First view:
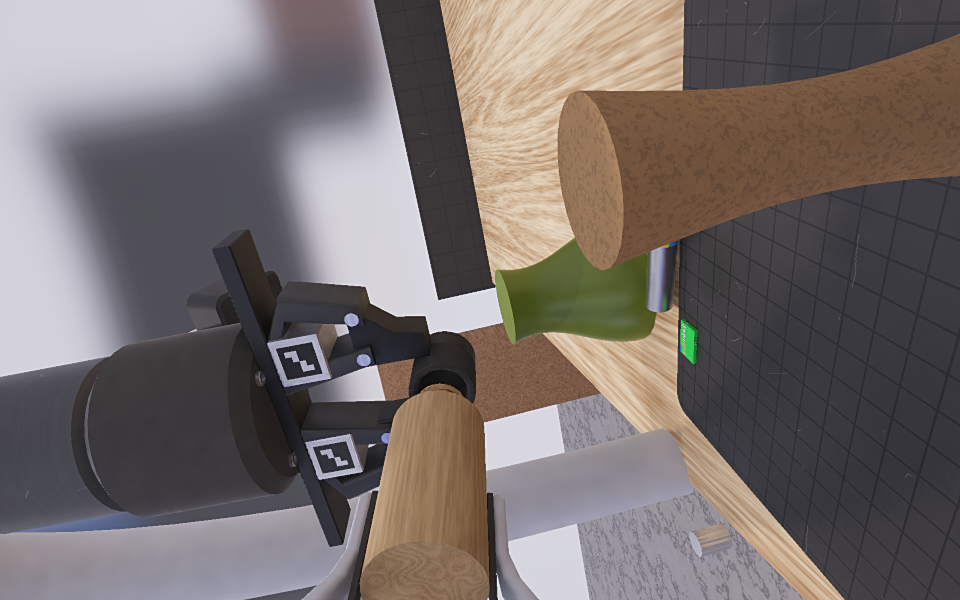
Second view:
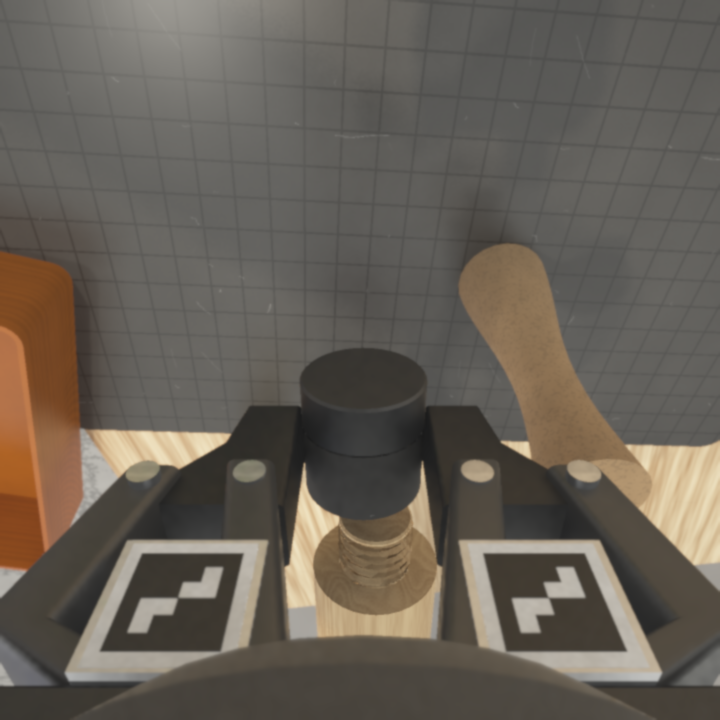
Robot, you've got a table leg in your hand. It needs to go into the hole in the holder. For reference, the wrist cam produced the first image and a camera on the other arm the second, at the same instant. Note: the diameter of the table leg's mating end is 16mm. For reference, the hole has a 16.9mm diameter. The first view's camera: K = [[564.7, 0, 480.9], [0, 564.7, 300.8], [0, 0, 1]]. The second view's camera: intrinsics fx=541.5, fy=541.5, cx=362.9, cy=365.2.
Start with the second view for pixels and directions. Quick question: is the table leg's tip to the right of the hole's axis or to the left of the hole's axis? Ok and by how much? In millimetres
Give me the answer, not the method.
2.5 mm right
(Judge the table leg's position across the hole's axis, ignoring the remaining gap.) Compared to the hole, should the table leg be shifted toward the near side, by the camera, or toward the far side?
Toward the near side, 0.6 mm.
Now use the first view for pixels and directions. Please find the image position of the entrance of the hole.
(442, 393)
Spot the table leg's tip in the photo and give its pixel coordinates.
(440, 403)
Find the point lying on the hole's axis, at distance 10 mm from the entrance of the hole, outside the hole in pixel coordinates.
(440, 410)
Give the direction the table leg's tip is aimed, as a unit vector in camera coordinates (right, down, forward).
[-0.02, -0.41, 0.91]
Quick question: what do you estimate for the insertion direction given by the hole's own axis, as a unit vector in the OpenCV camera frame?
[-0.01, -0.41, 0.91]
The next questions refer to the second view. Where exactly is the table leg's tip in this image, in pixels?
(375, 515)
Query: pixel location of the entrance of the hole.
(363, 480)
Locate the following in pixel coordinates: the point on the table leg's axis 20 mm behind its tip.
(374, 580)
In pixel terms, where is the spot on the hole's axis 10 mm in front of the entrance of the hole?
(363, 517)
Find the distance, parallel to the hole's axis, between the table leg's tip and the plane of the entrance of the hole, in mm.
9.9 mm
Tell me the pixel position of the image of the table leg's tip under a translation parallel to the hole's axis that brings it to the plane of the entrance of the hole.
(376, 478)
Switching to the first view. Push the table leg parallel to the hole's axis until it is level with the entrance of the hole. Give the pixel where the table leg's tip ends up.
(442, 386)
